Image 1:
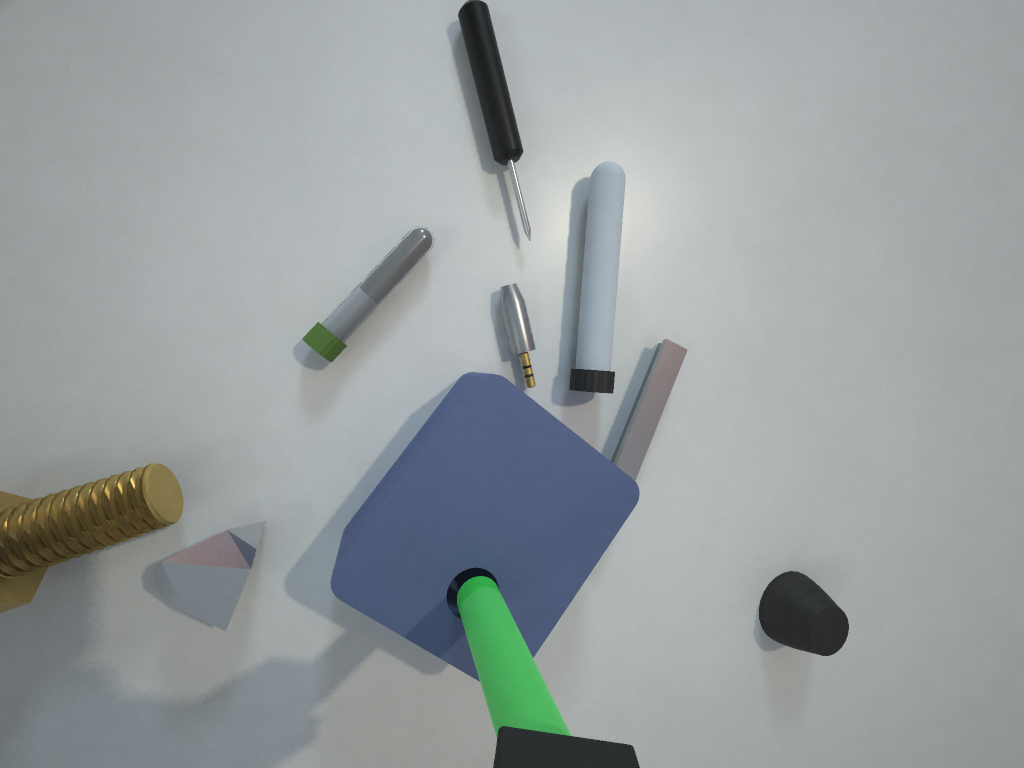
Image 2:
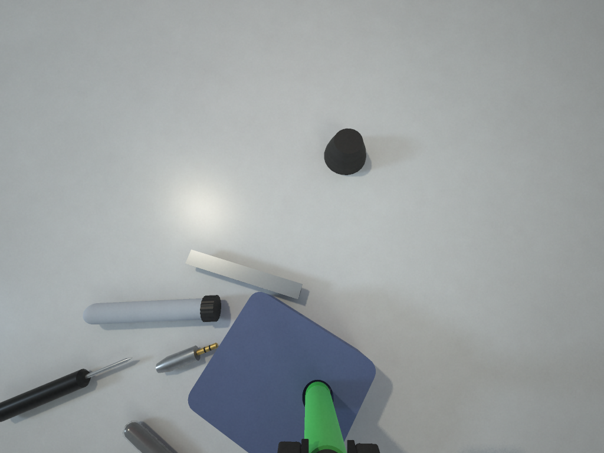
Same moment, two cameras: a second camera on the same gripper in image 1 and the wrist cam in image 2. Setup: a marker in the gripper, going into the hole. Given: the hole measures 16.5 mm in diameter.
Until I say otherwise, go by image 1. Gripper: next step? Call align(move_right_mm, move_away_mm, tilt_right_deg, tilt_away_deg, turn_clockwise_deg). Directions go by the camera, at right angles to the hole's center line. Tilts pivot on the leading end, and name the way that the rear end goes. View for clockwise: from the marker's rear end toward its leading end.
align(-1.1, -0.5, 0, 0, 0)
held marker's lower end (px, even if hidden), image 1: (477, 595)
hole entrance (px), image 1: (473, 593)
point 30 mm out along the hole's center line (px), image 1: (494, 651)
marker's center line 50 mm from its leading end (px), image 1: (524, 714)
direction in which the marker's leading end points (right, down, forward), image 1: [-0.27, -0.05, 0.96]
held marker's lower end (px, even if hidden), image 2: (317, 395)
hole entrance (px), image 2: (317, 397)
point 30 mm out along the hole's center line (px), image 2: (320, 419)
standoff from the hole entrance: 1.1 mm
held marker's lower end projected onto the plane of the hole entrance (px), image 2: (317, 394)
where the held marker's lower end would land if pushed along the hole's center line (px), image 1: (476, 593)
